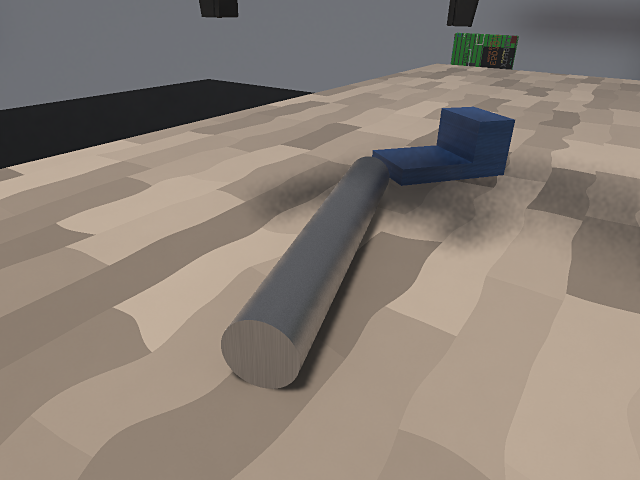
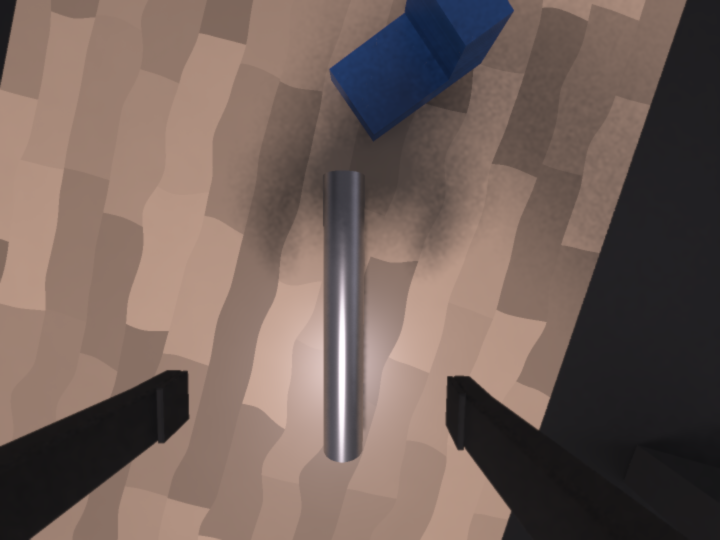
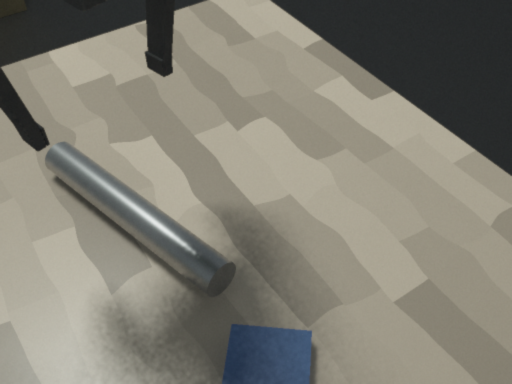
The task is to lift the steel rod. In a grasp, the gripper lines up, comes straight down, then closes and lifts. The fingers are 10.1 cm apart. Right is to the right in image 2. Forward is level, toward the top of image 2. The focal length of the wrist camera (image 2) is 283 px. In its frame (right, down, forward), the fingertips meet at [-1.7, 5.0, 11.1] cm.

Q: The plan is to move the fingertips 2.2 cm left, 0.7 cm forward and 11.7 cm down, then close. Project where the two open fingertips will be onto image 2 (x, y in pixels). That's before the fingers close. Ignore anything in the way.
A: [250, 312] and [375, 315]

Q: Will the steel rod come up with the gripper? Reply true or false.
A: true
